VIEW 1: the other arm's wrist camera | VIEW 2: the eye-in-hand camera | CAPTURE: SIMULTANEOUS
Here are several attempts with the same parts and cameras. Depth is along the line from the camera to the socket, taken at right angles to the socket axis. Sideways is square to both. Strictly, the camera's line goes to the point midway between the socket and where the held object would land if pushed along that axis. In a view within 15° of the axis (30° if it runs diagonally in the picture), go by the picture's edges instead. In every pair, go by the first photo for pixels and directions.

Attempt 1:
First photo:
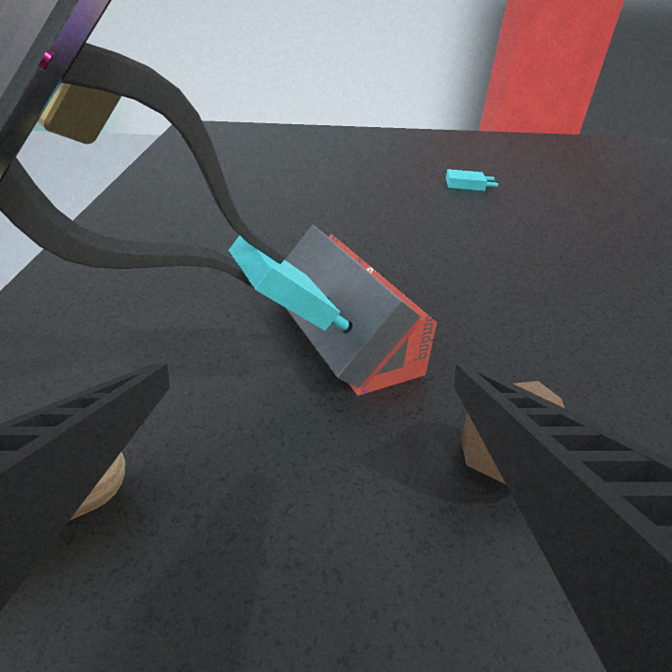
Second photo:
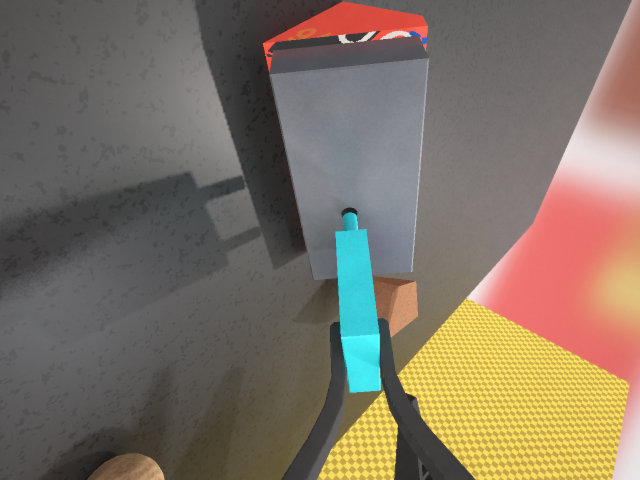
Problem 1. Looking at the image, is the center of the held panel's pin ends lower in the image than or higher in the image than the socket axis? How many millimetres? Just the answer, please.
0.0 mm

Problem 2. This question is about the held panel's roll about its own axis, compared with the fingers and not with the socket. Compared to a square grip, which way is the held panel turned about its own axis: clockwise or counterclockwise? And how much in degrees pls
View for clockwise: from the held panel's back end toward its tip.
0 degrees

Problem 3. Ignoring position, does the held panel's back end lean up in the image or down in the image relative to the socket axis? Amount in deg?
0 degrees

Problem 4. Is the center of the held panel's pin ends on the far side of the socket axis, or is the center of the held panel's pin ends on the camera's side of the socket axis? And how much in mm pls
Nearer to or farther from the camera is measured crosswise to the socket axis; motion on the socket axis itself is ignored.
0.0 mm

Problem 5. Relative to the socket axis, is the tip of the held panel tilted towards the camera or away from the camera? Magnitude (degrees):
0 degrees

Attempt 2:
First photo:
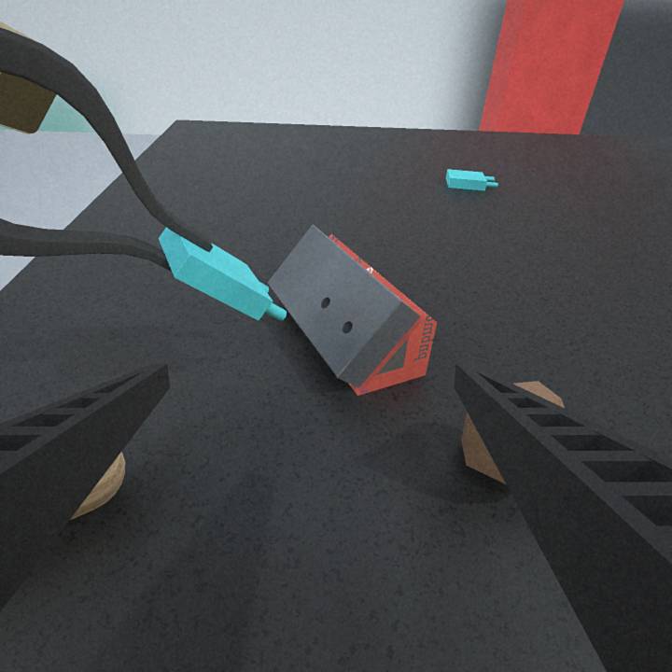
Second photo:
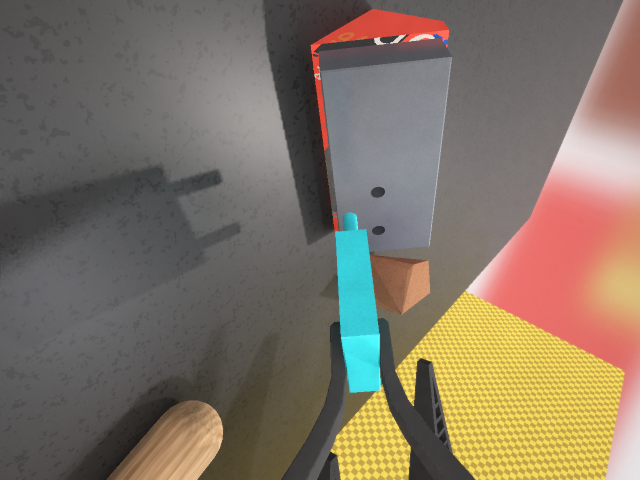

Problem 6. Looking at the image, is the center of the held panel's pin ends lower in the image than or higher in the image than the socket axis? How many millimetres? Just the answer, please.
10.6 mm lower

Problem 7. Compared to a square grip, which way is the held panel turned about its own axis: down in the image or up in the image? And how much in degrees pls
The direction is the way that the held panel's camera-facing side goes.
0 degrees

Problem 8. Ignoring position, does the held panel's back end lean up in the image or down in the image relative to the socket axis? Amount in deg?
1 degree down

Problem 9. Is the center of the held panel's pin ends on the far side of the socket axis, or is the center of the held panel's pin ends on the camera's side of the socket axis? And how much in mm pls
13.5 mm to the far side

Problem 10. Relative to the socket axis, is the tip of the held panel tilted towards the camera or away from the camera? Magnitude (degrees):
0 degrees
